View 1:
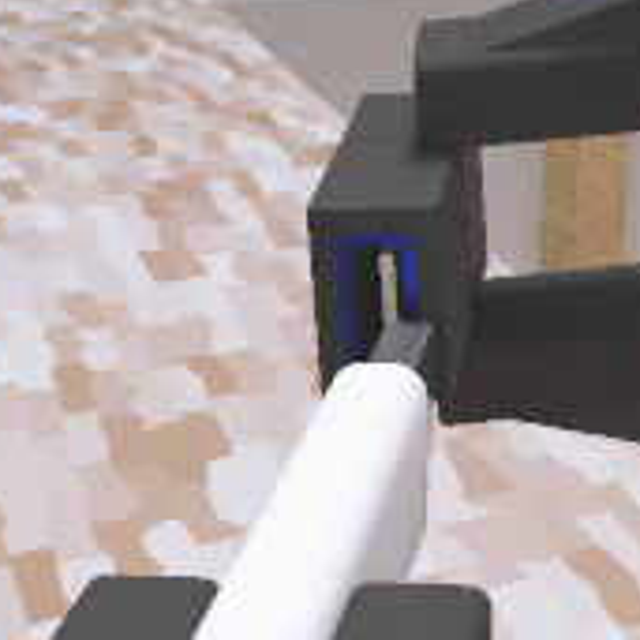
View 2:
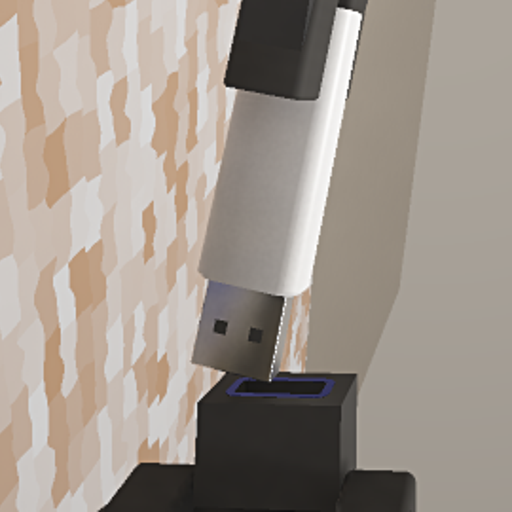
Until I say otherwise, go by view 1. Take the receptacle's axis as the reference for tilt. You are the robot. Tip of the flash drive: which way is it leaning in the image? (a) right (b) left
a
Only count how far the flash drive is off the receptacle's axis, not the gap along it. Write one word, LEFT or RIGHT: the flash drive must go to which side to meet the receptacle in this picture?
LEFT
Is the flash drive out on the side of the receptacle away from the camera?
Yes
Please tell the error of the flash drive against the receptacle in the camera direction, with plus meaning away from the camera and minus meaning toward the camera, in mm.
+4.4 mm
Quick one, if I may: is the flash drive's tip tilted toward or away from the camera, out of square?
Away
